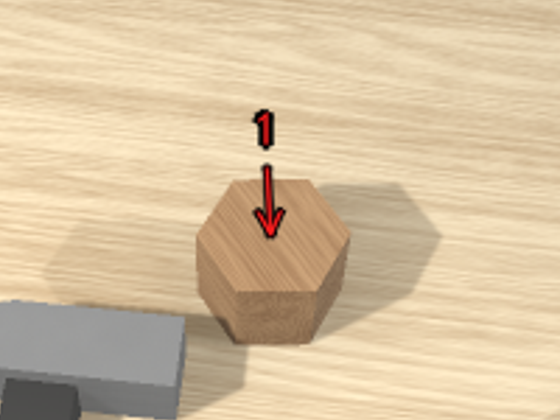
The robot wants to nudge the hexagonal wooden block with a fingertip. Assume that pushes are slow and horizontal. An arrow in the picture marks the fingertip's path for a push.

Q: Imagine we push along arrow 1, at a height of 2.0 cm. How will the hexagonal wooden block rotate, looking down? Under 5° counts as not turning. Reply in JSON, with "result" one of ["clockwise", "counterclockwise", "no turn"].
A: {"result": "no turn"}

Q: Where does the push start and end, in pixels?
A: From [267, 168] to [270, 234]
